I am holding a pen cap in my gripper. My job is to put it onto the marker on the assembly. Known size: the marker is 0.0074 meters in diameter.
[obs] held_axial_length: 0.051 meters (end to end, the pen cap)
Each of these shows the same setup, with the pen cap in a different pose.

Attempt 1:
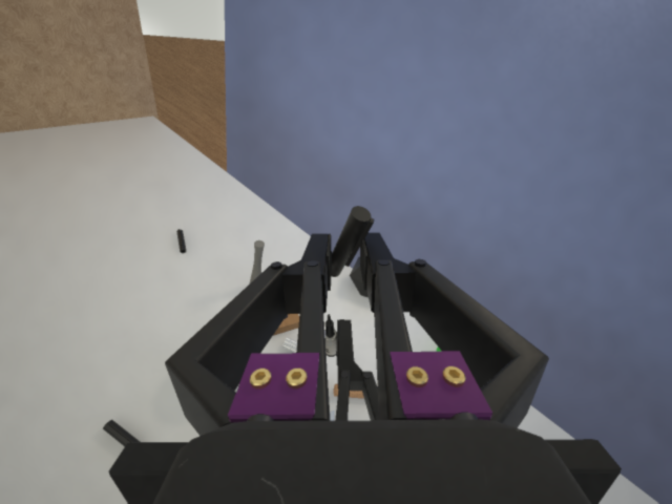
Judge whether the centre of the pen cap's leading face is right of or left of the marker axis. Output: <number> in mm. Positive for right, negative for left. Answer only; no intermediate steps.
4.6

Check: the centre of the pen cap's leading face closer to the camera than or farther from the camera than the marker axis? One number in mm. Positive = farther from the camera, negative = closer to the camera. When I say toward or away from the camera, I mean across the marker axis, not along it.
1.1

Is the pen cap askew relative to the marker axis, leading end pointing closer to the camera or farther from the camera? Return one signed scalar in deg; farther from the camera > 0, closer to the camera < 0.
10

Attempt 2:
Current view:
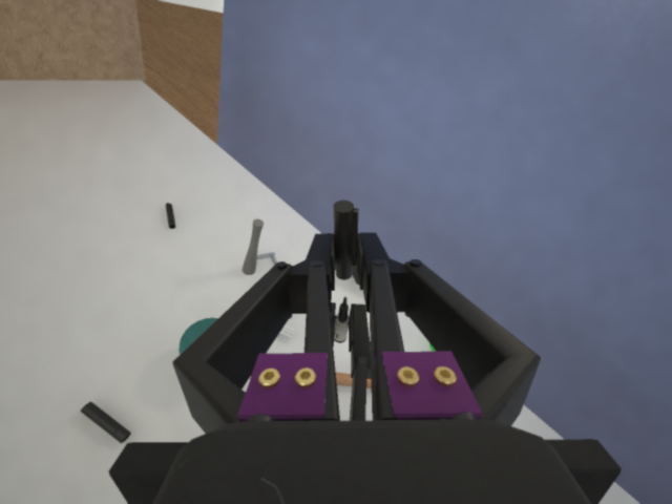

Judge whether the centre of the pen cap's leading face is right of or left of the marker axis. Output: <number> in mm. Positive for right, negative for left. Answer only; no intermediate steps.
-2.9

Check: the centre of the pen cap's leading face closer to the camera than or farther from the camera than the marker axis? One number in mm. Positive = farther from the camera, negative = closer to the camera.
-0.5

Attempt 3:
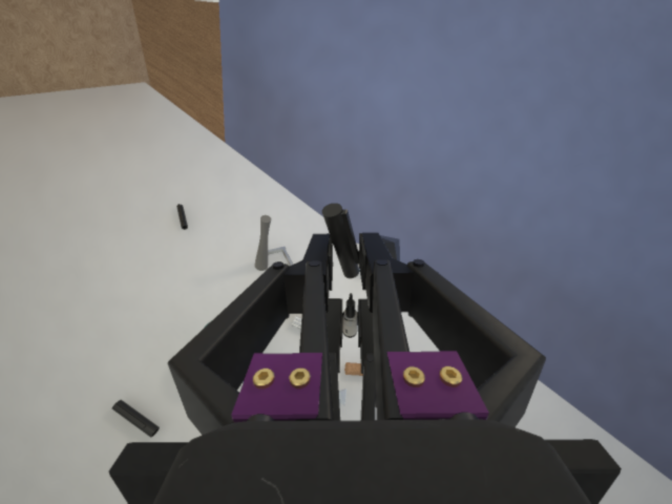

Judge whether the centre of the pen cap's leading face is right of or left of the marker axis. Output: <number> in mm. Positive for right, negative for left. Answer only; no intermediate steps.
-0.1

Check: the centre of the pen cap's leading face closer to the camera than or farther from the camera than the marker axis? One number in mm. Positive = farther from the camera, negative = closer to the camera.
2.3

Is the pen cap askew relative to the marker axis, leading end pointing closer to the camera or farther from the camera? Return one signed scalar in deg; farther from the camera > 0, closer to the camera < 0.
1

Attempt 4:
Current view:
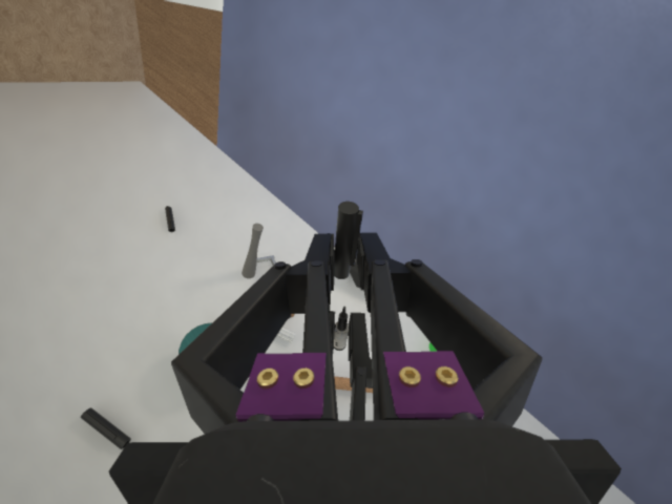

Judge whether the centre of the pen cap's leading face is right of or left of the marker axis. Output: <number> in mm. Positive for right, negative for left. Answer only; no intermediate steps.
-5.1

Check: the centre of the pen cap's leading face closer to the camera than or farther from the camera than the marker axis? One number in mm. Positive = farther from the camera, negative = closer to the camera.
4.6

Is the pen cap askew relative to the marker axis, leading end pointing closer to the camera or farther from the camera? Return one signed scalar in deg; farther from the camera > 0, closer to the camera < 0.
1

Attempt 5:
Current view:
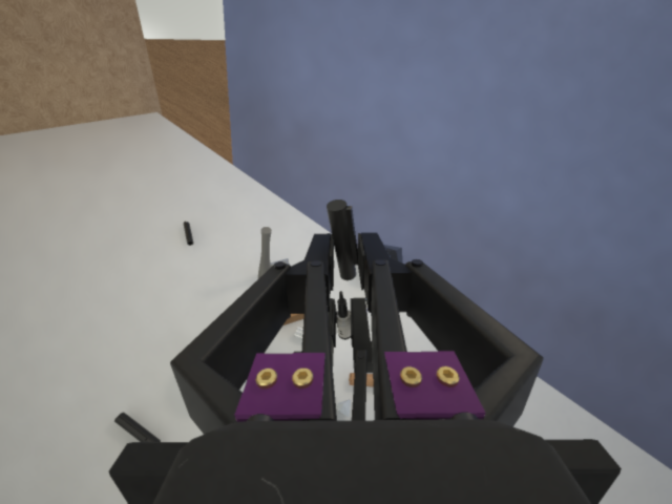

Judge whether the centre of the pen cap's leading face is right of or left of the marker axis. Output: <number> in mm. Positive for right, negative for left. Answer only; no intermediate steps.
5.7

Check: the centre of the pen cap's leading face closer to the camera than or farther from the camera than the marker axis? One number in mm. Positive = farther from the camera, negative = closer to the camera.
-2.7

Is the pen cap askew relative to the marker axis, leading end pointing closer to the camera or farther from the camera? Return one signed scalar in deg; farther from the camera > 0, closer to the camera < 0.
-2

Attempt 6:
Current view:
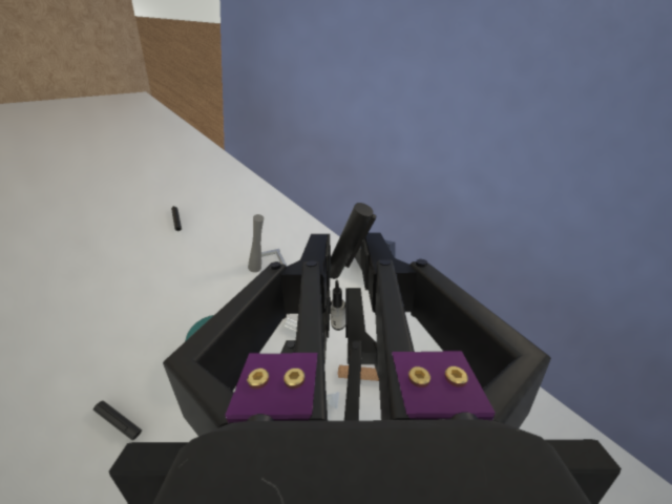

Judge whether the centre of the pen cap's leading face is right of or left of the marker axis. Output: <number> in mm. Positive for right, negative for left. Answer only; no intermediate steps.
-2.8

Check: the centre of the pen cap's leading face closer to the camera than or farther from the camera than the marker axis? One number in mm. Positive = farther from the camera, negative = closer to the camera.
-2.6

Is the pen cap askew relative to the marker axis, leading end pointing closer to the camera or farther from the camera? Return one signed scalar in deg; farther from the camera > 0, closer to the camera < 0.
1

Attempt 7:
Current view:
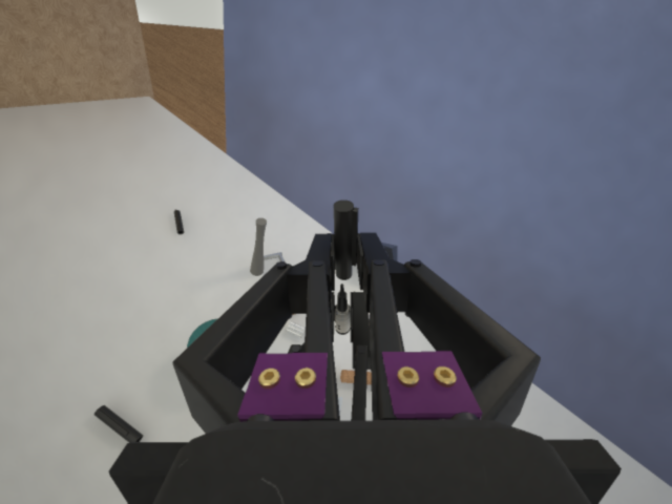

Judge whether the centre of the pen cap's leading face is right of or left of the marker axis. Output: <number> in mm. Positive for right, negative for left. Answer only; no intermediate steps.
1.3

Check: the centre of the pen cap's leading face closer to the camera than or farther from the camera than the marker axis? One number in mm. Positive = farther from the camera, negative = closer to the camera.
-0.7

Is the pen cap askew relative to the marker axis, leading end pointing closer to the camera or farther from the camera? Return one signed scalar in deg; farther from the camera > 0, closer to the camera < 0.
0

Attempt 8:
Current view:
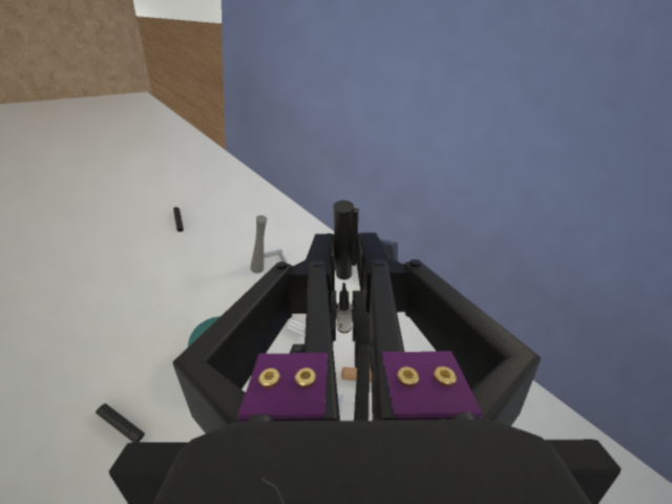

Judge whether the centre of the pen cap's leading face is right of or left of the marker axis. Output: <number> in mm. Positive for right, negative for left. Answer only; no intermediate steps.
0.0

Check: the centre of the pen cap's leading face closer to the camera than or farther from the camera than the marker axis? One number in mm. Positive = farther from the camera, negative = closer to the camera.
0.0

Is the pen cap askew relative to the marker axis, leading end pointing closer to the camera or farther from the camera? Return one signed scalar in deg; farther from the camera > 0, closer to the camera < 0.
0
